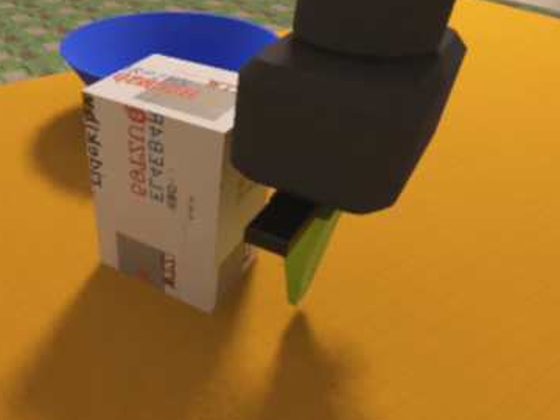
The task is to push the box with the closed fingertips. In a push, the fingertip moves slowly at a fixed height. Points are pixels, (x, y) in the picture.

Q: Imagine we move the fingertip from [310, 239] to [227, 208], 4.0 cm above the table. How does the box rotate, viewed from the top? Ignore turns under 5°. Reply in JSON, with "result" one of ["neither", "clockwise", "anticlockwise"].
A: {"result": "neither"}
